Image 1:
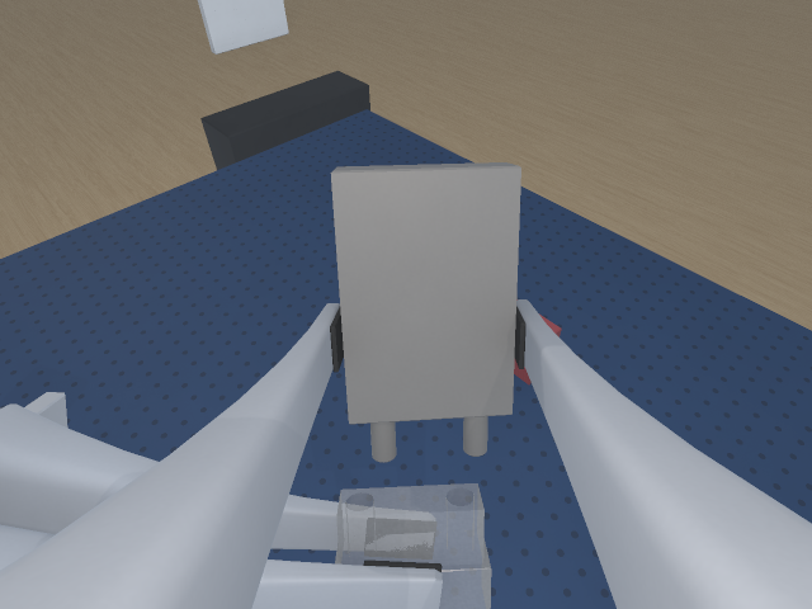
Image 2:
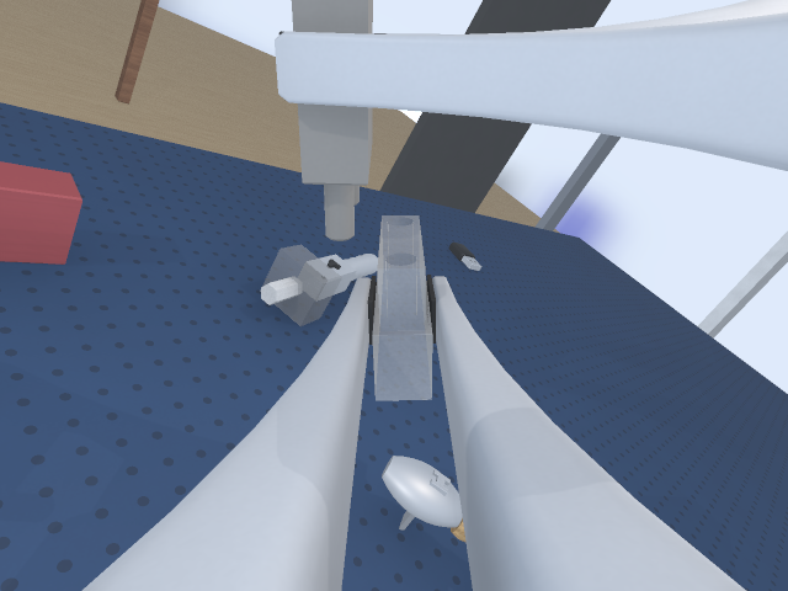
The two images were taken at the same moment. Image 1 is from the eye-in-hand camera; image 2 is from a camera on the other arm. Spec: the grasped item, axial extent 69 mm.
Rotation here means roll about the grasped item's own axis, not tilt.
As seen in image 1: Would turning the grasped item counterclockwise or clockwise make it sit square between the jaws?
Clockwise
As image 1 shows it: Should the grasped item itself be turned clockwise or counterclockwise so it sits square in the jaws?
Clockwise
